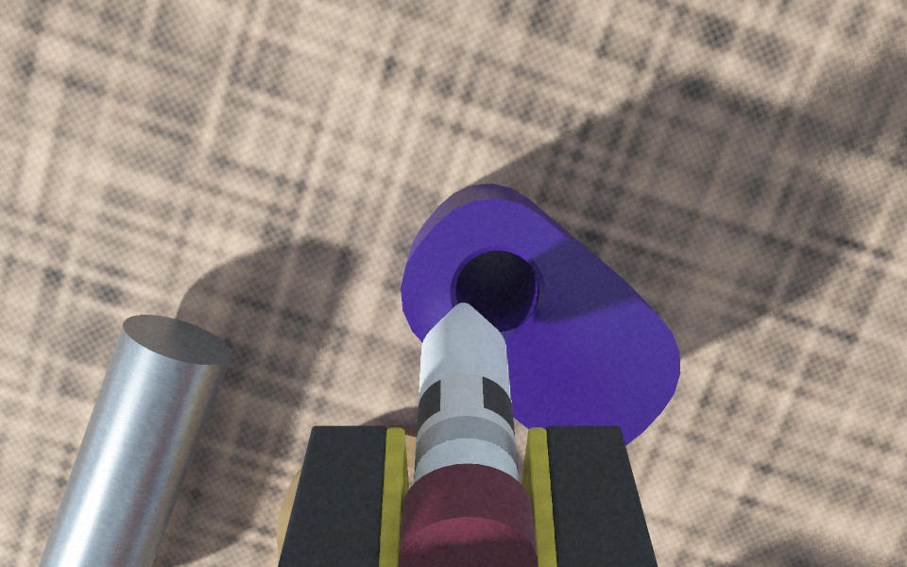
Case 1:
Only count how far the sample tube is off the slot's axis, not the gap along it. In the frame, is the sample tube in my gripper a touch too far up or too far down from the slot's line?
down
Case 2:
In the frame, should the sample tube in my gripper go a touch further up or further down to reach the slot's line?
up
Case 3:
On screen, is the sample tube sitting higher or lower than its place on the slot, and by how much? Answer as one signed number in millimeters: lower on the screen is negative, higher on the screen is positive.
-2.5 mm
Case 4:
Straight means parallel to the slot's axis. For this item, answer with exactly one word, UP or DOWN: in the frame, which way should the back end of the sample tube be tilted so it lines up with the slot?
UP
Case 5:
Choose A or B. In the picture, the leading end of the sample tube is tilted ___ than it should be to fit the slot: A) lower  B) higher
B
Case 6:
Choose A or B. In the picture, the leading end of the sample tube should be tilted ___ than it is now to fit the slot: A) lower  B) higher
A
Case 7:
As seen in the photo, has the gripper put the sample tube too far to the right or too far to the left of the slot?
It has put it too far to the left.
